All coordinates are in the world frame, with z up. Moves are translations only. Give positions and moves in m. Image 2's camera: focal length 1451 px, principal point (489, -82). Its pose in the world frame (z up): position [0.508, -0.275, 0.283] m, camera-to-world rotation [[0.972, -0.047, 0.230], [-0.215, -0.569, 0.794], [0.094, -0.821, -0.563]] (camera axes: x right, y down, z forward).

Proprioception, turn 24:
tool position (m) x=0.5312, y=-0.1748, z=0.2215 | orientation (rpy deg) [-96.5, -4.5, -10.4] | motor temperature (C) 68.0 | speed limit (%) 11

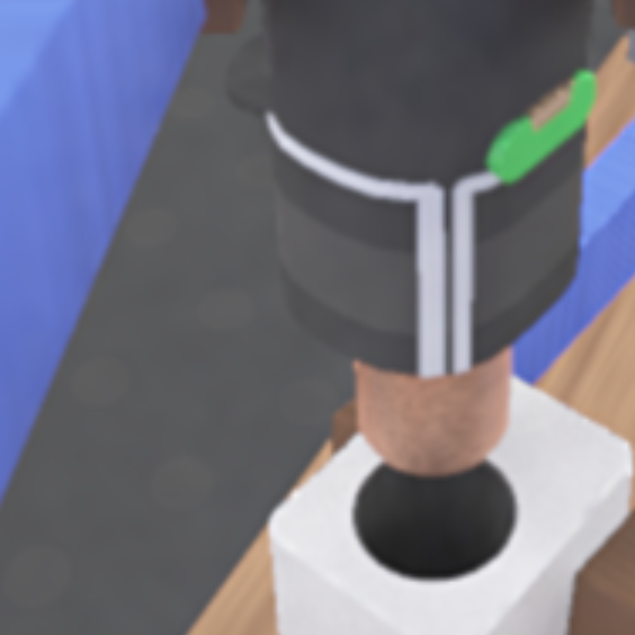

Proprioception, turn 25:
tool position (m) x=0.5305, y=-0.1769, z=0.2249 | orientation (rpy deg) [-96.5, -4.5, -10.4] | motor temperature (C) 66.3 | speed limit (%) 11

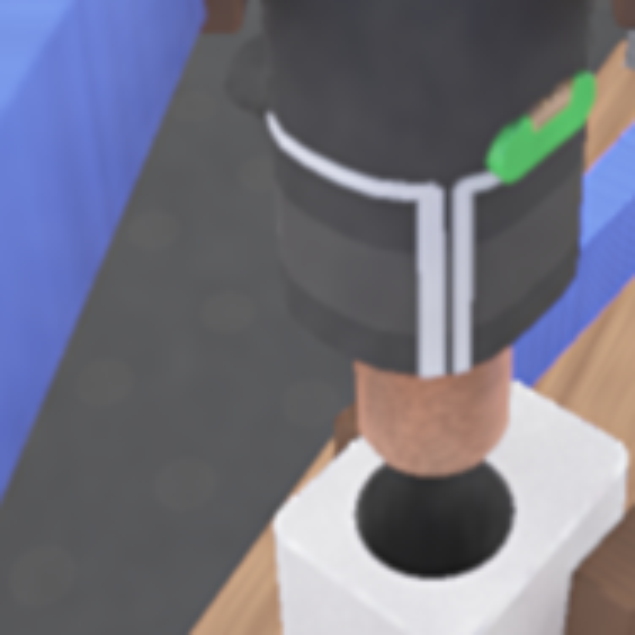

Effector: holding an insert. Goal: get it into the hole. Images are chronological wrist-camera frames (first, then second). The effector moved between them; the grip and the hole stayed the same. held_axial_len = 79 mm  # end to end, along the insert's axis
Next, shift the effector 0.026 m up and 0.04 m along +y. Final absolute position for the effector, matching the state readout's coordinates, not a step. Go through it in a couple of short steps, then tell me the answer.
Now at x=0.5305, y=-0.1769, z=0.2249
Move by x=0.0000, y=0.0400, z=0.0260
x: 0.5305 + 0.0000 = 0.5305
y: -0.1769 + 0.0400 = -0.1369
z: 0.2249 + 0.0260 = 0.2509
Answer: x=0.5305, y=-0.1369, z=0.2509
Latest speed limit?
11%
